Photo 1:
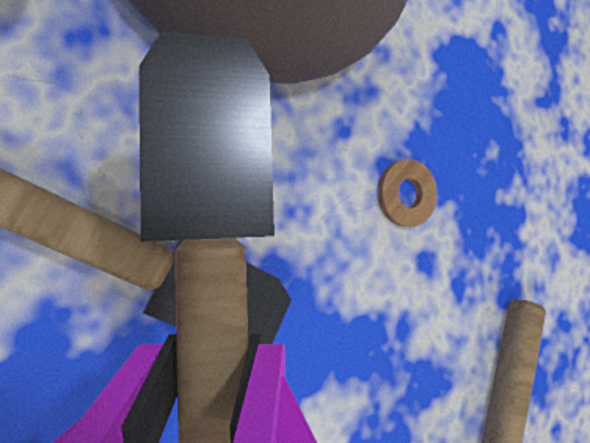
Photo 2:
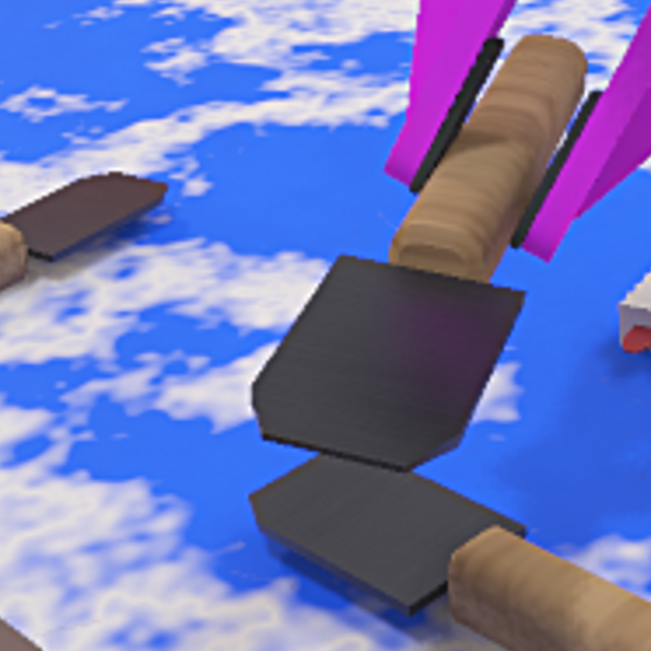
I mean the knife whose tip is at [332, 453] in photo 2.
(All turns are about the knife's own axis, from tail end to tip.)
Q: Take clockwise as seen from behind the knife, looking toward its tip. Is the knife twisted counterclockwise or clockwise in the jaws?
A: Clockwise

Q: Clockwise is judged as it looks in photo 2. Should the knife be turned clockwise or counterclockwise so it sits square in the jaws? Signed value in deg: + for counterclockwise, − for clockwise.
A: -19

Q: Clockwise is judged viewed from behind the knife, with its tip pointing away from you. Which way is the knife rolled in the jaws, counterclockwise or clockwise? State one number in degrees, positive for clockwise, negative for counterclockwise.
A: +19

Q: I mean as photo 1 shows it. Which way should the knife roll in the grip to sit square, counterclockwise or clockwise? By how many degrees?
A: 19° counterclockwise
